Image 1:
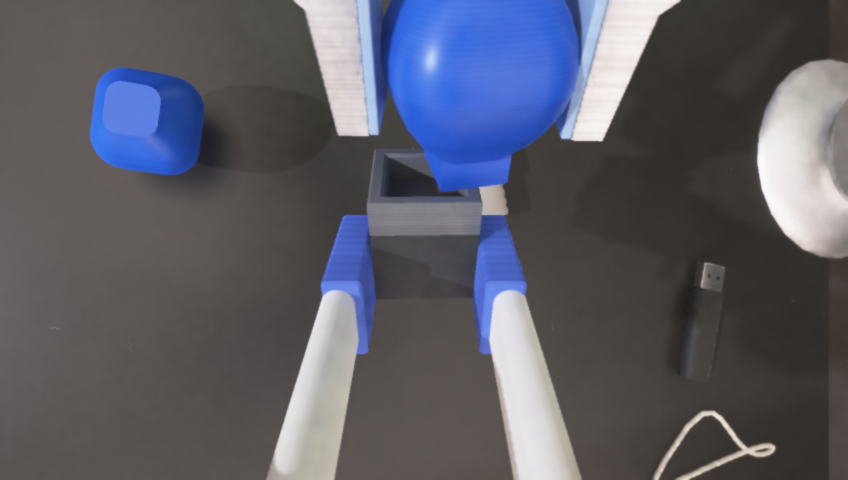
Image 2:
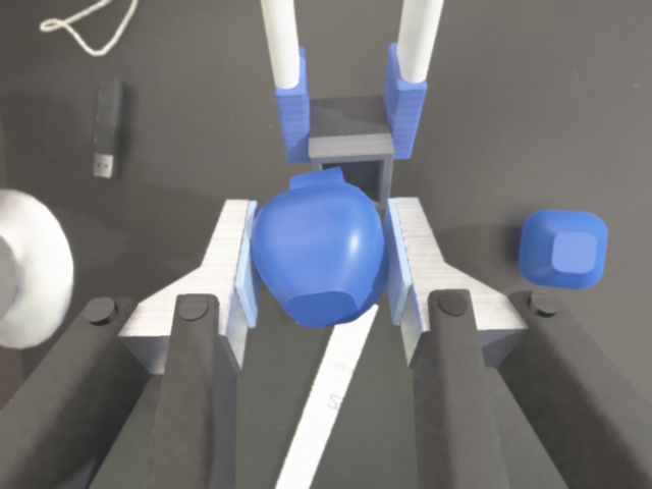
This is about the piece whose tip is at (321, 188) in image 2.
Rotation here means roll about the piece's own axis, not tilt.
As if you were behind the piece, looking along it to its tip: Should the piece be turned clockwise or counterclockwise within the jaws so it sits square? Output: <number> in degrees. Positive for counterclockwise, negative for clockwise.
-15

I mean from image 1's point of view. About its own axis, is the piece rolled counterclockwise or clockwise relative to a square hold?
Counterclockwise

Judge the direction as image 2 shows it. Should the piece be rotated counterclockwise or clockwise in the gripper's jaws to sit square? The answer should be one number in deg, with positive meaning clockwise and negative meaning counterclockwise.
15

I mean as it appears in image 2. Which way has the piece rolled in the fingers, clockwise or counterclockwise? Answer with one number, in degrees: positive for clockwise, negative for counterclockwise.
-15
